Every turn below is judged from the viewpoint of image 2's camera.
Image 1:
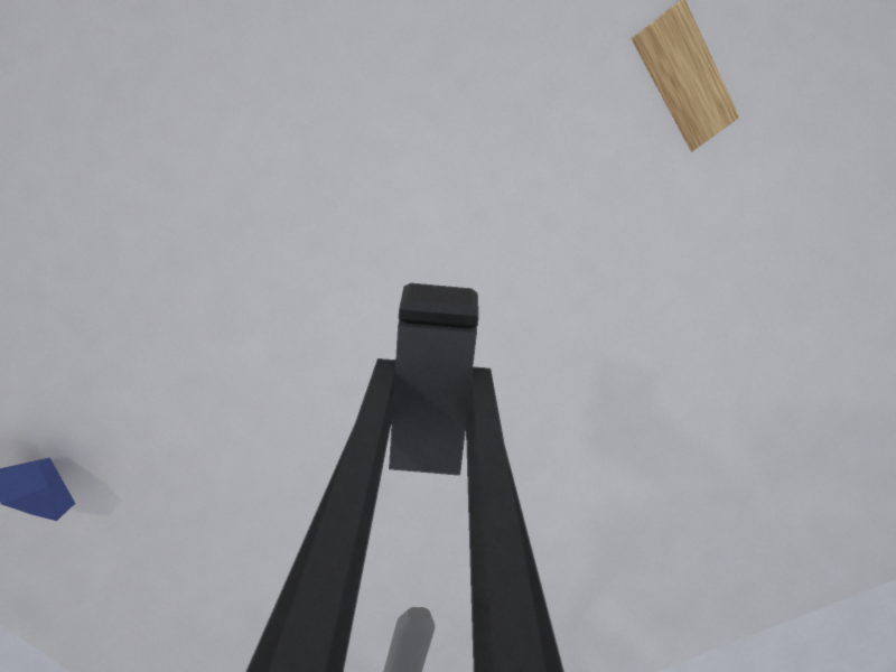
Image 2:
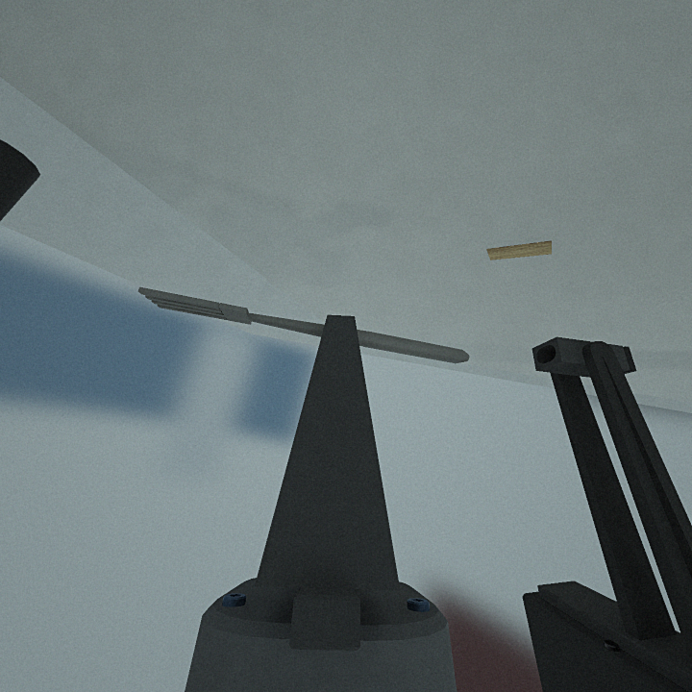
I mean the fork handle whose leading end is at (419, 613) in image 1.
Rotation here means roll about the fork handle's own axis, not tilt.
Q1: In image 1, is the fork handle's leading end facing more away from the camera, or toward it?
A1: toward

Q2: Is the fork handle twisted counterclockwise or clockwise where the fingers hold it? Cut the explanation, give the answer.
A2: clockwise
